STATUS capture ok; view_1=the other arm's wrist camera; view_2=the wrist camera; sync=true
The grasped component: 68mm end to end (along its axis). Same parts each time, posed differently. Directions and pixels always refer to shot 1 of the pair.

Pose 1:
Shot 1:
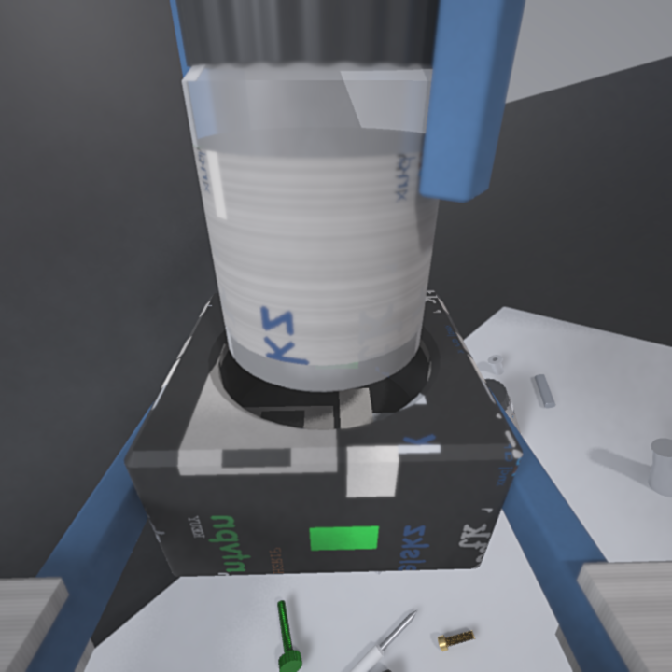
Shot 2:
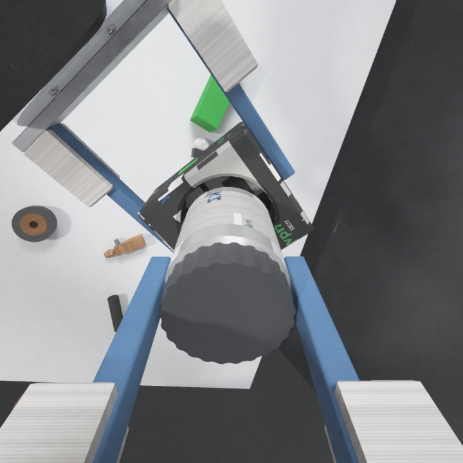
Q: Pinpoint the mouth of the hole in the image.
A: (325, 346)
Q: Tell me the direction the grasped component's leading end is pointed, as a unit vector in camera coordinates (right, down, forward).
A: [0.00, 0.84, 0.54]
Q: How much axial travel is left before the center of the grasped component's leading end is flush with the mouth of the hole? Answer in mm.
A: 3.3 mm

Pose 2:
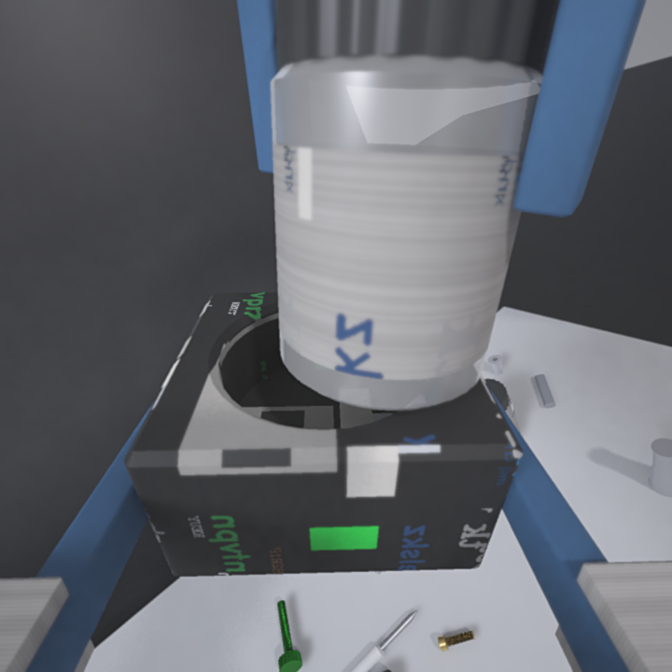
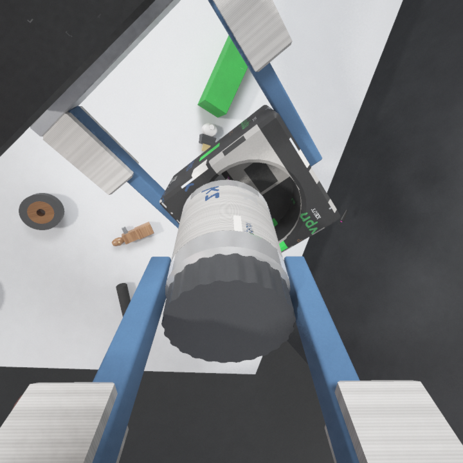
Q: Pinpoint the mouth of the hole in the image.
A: (325, 346)
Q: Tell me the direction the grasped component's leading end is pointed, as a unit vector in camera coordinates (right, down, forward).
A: [-0.03, 0.89, 0.46]
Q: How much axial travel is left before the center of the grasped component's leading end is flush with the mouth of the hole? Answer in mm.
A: 2.2 mm

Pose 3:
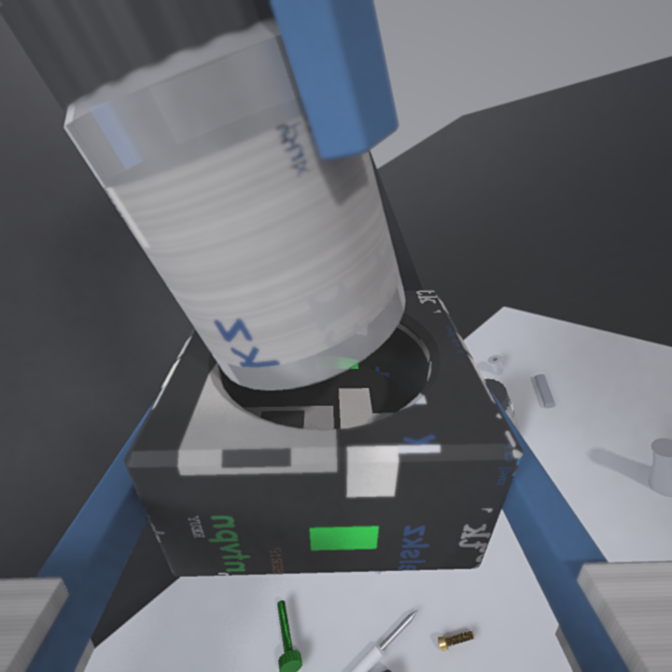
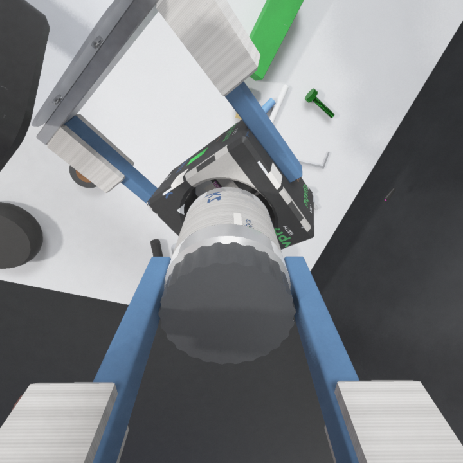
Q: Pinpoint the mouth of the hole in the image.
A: (325, 346)
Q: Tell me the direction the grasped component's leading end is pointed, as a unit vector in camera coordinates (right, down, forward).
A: [0.31, 0.77, 0.56]
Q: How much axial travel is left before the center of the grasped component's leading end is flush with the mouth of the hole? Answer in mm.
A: 6.9 mm

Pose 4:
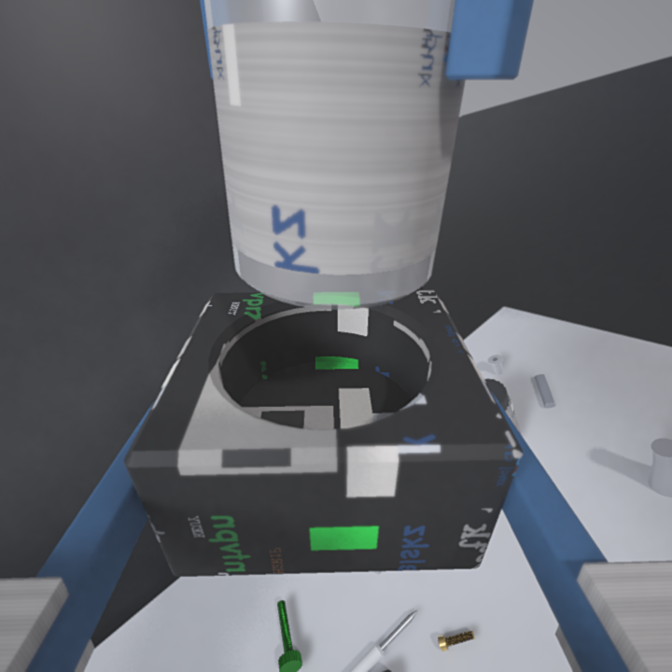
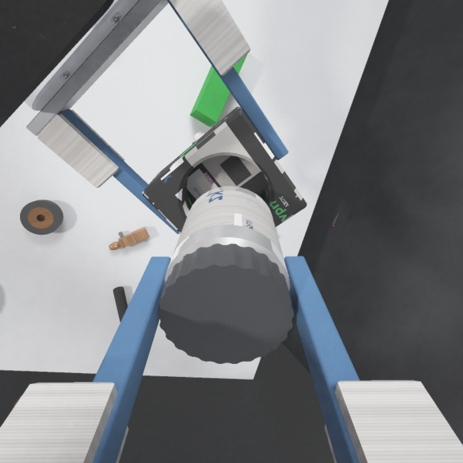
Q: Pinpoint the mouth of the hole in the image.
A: (325, 346)
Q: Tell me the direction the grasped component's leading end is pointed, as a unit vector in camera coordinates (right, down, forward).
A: [-0.03, 0.84, 0.54]
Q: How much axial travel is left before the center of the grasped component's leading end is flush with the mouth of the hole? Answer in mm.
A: 19.1 mm
